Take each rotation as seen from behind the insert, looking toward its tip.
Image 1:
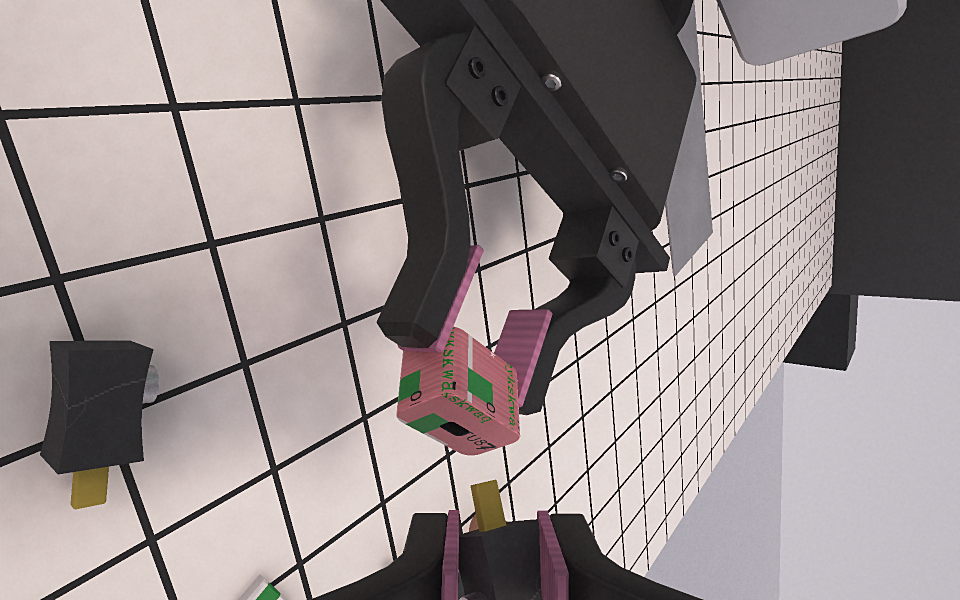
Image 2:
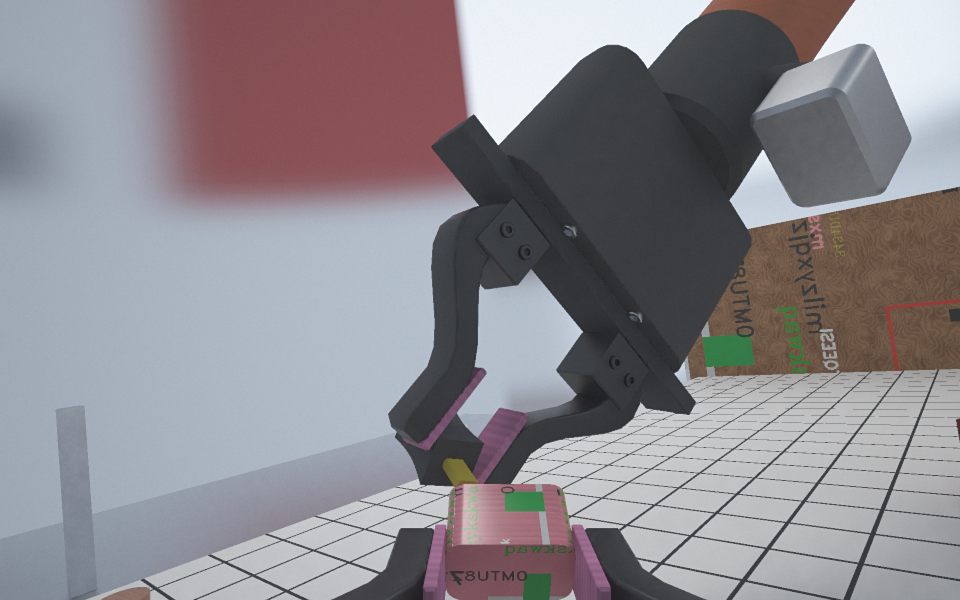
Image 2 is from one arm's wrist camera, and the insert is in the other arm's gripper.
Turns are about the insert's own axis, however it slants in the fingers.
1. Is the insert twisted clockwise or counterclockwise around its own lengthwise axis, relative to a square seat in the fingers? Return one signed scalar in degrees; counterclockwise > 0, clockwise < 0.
-30
